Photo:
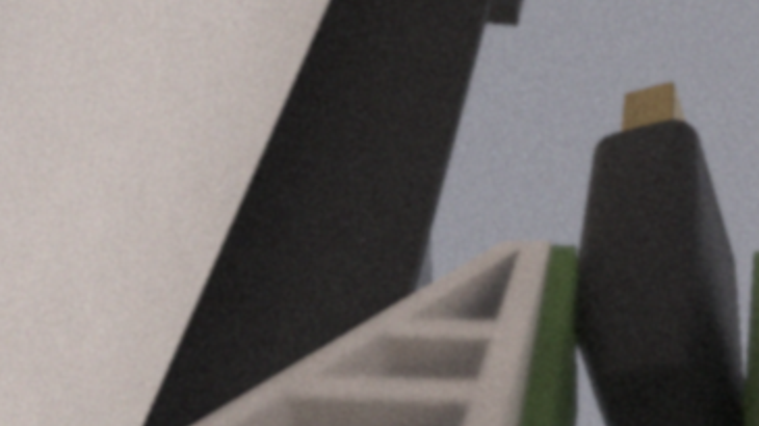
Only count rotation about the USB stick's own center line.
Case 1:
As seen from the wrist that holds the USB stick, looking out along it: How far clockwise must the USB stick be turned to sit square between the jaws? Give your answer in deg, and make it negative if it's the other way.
17
